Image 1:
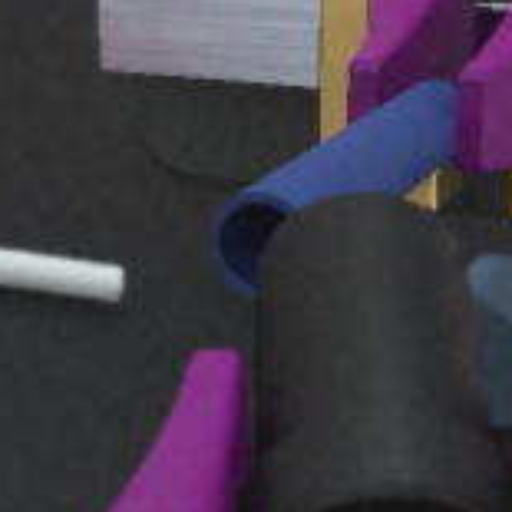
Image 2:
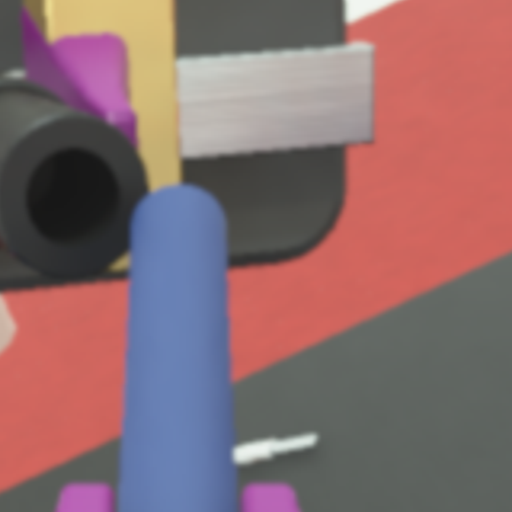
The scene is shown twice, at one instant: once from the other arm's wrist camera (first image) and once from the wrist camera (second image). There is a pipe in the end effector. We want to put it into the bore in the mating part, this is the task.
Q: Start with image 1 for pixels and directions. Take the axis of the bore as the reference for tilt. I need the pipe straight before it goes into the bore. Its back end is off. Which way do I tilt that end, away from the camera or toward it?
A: Toward the camera.
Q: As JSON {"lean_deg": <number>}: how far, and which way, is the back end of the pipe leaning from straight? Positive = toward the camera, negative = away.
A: {"lean_deg": -19}
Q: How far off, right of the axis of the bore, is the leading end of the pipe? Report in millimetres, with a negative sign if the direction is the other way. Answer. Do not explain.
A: -8.2
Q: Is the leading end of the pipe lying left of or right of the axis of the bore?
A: left
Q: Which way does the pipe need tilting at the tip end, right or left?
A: Right
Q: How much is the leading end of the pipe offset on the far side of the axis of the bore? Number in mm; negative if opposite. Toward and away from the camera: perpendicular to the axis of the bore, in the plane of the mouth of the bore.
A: 2.5
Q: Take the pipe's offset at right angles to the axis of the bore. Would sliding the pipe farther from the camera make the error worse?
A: Yes
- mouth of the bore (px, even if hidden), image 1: [360, 280]
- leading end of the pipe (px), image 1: [260, 245]
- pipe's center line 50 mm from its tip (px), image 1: [408, 139]
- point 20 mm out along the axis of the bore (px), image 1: [351, 155]
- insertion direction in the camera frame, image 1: [0.05, 0.64, -0.76]
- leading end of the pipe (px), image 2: [178, 228]
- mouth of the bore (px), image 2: [73, 197]
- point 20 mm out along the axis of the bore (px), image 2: [129, 226]
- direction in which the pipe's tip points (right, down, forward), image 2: [0.01, -0.65, 0.76]
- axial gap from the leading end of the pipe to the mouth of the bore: 9.6 mm
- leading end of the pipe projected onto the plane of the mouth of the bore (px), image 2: [150, 214]
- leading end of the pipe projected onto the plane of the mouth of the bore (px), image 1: [260, 309]
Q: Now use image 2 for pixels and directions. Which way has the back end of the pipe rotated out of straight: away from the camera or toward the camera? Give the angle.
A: Toward the camera, 8°
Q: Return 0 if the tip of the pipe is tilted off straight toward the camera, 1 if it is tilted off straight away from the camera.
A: 1
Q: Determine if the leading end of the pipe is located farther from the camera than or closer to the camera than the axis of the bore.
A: farther
